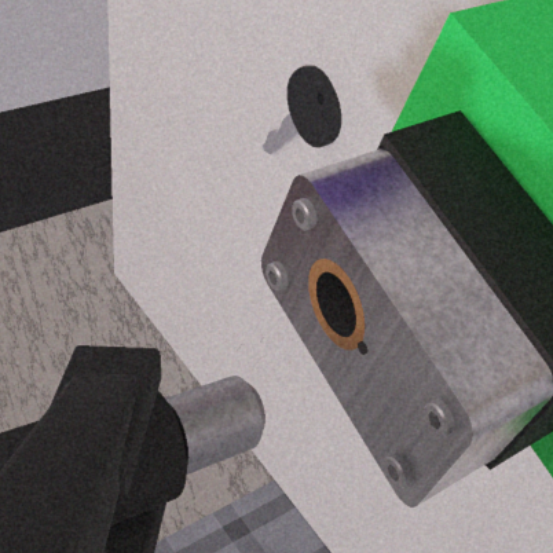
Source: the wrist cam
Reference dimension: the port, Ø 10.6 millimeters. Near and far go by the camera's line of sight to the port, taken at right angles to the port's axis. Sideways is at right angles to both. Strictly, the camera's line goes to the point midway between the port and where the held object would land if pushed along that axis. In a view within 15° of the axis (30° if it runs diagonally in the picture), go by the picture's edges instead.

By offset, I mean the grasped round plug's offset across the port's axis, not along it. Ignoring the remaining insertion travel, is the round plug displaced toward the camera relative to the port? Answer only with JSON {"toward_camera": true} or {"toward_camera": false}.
{"toward_camera": true}
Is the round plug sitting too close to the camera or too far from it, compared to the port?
Too close
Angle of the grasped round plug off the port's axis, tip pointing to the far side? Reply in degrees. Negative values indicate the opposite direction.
5
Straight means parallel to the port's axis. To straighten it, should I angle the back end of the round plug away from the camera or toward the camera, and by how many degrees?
Away from the camera, 5 degrees
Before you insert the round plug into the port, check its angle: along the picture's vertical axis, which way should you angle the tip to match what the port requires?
Up
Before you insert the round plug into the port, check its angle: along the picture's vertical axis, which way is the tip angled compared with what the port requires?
Down
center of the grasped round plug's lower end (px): (251,408)
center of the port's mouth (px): (335,304)
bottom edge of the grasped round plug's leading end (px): (259,433)
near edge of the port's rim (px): (351,296)
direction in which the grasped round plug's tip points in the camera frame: [0.77, -0.11, 0.63]
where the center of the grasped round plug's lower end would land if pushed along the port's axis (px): (371,351)
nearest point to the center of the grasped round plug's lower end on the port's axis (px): (216,355)
